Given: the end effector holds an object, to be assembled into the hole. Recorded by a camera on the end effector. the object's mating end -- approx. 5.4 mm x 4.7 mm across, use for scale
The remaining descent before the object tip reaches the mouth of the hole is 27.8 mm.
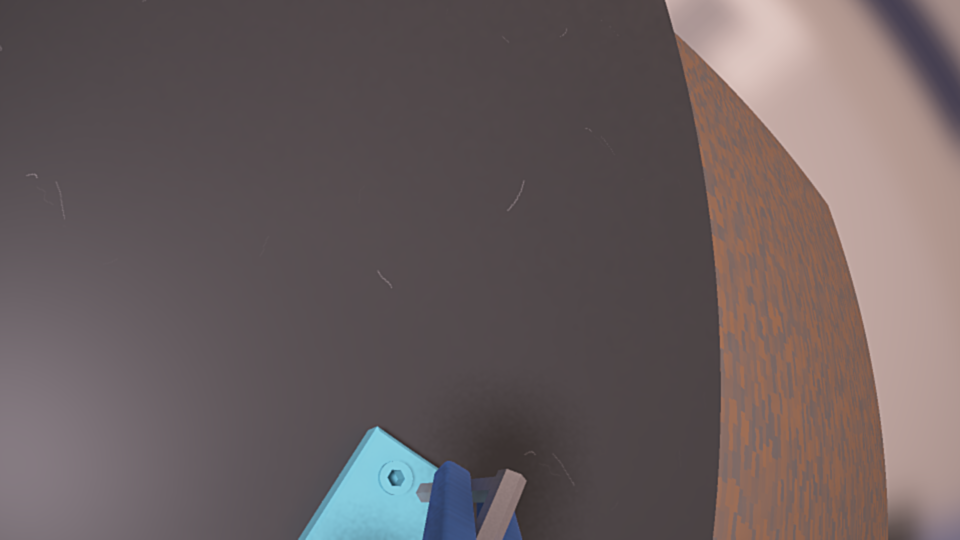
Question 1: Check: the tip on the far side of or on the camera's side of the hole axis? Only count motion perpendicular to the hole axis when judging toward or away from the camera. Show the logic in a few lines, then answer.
Tip at (425,492), hole at (396,477)
Gap along the axis ≈ 27.8 mm
Pushed straight in, it lands at (386,493)
Its miss has a component of 10.8 px towards the camera
Scale that way ≈ 3.16 px/mm
Offset = 10.8 / 3.16 = 3.4 mm
So: camera's side
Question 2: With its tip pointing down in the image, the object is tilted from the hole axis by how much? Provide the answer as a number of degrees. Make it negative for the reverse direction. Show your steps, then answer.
Tip at (425,492)
30 mm back along its center line: (490,489)
If it were straight, that would be at (490,489)
The difference has a component of 0.1 px down in the image
At about 5.18 px/mm, that's 0.1 / 5.18 = 0.0 mm
Its back end leans asin(0.0 / 30) = 0° that way
So: 0
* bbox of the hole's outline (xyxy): [388, 469, 405, 486]
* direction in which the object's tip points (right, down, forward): [-0.50, 0.41, 0.77]
